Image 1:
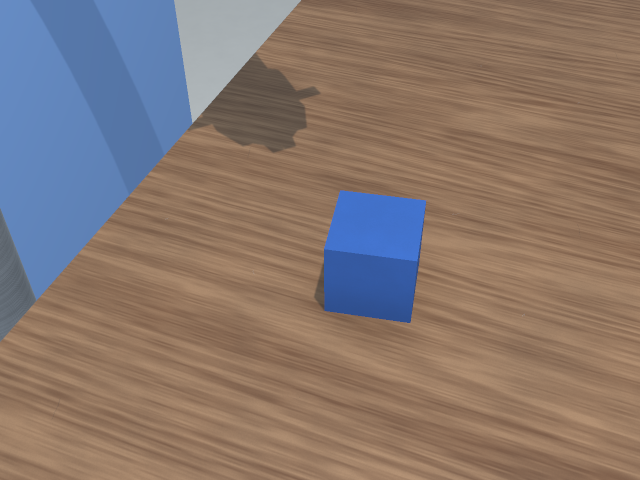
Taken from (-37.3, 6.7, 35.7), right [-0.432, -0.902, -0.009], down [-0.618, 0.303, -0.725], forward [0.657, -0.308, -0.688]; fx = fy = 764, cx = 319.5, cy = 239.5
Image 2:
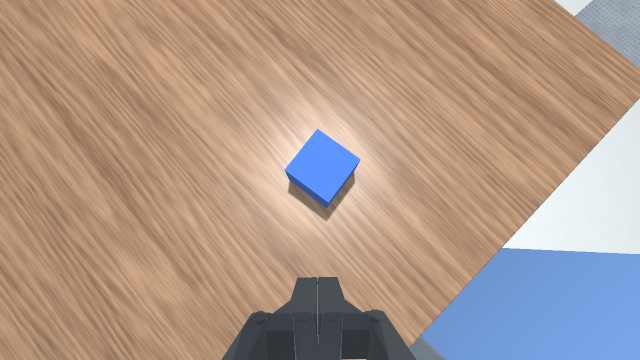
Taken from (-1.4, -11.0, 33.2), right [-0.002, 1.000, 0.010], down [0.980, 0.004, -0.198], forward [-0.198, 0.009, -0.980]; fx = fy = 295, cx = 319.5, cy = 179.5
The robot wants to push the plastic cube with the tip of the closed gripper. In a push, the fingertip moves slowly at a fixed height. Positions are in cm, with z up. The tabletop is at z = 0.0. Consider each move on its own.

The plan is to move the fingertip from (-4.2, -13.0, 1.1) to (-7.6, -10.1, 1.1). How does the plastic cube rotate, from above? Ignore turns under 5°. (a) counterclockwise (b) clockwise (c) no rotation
a

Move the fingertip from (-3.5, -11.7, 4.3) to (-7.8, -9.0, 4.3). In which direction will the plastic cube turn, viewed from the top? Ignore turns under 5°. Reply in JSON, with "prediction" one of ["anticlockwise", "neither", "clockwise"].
{"prediction": "anticlockwise"}

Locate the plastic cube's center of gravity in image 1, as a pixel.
(374, 256)
